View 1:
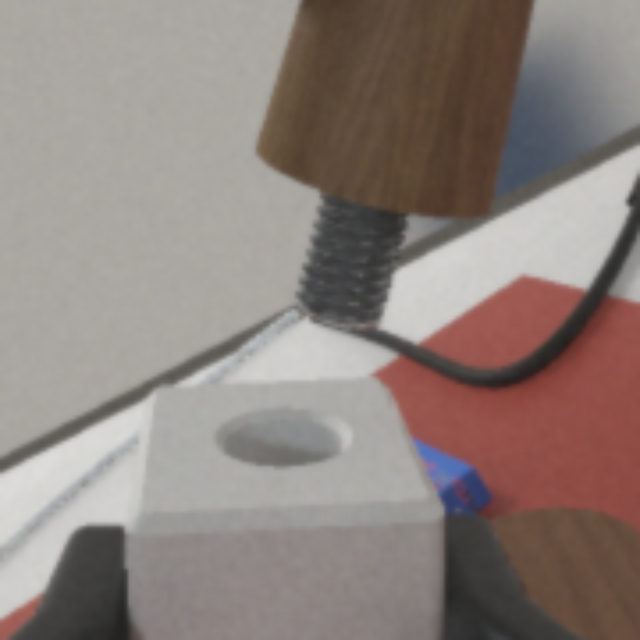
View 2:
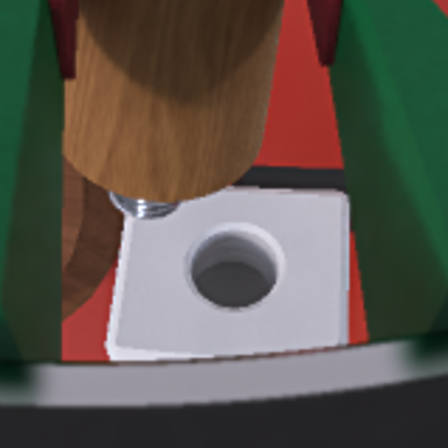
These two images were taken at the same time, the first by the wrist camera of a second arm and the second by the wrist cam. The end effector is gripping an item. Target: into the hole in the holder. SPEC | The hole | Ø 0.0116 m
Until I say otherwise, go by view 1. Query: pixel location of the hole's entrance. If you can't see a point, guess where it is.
(283, 435)

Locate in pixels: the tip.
(338, 310)

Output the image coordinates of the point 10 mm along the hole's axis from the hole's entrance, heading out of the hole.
(280, 335)

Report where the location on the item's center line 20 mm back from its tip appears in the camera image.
(383, 132)

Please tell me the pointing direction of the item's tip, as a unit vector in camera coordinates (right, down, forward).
[-0.22, 0.95, 0.22]

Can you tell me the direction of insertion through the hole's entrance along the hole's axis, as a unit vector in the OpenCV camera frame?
[0.03, 0.99, 0.13]

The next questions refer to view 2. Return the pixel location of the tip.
(146, 191)

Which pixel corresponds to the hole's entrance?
(235, 266)

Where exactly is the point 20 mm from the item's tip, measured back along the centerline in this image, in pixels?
(162, 93)

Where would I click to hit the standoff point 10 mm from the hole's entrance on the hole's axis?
(238, 243)

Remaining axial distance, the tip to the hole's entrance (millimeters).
8.3 mm

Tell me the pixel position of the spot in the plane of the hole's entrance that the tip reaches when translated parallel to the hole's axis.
(148, 213)

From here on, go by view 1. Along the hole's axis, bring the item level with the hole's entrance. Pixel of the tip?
(339, 385)

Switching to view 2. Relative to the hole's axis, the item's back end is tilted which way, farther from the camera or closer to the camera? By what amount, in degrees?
13.4° farther

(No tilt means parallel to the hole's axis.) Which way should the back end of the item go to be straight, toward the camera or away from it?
Toward the camera, by 13.4°.

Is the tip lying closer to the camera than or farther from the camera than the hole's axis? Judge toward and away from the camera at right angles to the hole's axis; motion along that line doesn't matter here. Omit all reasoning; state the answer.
Farther

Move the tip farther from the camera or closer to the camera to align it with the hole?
Closer

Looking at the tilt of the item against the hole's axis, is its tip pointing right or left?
Left
